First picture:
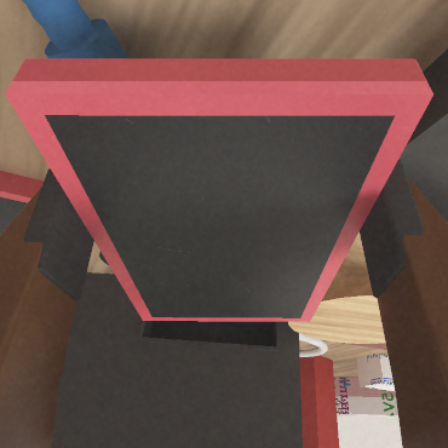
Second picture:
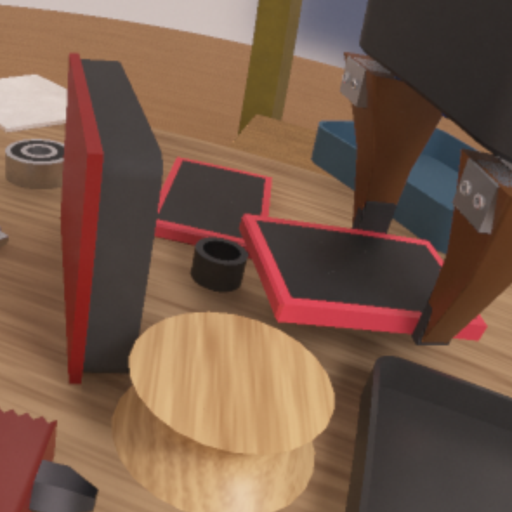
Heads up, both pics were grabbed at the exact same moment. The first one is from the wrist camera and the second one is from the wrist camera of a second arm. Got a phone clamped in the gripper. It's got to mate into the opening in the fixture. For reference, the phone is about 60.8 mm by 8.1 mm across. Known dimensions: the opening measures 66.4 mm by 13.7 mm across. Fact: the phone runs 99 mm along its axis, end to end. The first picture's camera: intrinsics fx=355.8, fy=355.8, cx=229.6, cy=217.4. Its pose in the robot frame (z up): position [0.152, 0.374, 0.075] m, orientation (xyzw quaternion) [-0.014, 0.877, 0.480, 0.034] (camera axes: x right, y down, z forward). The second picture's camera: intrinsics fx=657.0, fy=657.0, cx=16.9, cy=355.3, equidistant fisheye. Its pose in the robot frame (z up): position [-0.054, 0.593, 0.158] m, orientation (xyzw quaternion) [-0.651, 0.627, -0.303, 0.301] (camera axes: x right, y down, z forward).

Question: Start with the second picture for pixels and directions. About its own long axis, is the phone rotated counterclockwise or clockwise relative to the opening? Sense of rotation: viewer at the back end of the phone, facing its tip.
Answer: counterclockwise

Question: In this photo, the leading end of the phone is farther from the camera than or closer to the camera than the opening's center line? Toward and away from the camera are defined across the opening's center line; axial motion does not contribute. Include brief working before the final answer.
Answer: The second picture: tip at [257, 262], opening at [129, 258]
The first picture: tip at [226, 311], opening at [210, 327]
Let g be the gap along the axis, d the offset away from the second picture's camera, and s the offset downward in the second picture
s ≈ -1.2 mm
In the second picture it looks 50.5 mm out along the axis: 0.99 g - 0.15 d = 50.5
In the first picture it looks 4.3 mm out along the axis: 0.27 g + 0.71 d + 0.65 s = 4.3
Solving: g = 49.3 mm, d = -11.6 mm
=> closer

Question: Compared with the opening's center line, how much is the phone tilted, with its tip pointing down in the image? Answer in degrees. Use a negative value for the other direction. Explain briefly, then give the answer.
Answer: Tip at [257, 262]
50 mm back along its center line: [366, 275]
If it were straight, that would be at [367, 271]
The difference has a component of 4.4 px down in the image
At about 2.43 px/mm, that's 4.4 / 2.43 = 1.8 mm
Its back end leans asin(1.8 / 50) = 2° that way, so its tip points up in the image
=> -2

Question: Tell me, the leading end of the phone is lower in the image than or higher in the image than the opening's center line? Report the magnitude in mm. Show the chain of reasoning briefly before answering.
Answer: Tip at [257, 262], opening at [129, 258]
Gap along the axis ≈ 49.3 mm
Pushed straight in, it lands at [134, 255]
Its miss has a component of 3.0 px up in the image
Scale that way ≈ 2.59 px/mm
Offset = 3.0 / 2.59 = 1.2 mm
=> 1.2 mm higher

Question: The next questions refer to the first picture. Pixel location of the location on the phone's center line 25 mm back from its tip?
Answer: [225, 283]

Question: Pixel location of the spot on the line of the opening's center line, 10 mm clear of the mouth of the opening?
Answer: [209, 322]

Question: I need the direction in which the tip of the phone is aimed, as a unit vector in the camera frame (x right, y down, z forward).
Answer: [0.00, 0.57, 0.82]

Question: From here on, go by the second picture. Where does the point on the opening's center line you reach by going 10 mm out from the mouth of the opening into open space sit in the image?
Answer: [154, 259]

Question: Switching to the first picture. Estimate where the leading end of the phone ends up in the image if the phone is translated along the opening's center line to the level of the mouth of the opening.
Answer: [228, 343]
